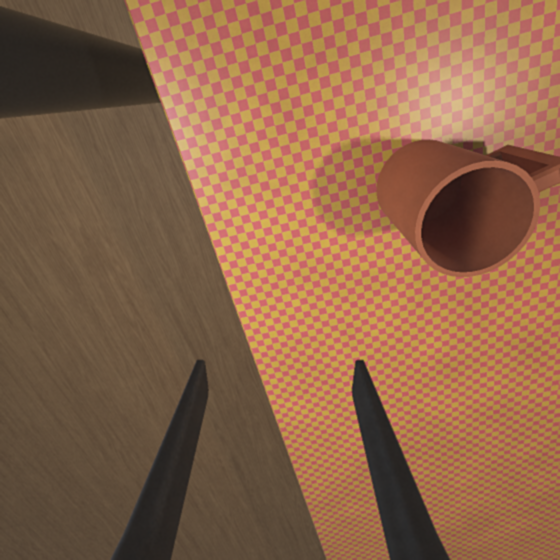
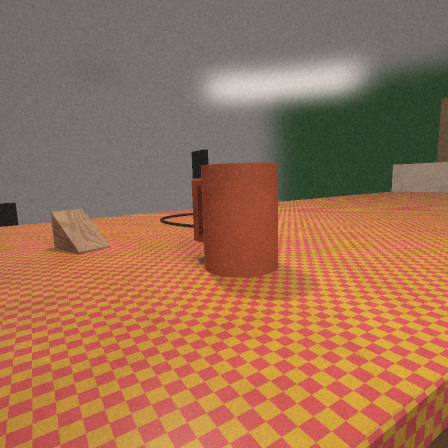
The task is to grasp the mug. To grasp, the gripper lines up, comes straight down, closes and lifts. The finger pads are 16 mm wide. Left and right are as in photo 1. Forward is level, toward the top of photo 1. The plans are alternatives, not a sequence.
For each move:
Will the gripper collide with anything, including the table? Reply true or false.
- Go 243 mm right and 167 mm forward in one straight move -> false
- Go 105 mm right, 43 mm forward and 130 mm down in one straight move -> true
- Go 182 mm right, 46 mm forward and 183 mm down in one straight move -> true
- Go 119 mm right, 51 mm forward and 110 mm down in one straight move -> false
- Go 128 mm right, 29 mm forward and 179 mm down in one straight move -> true
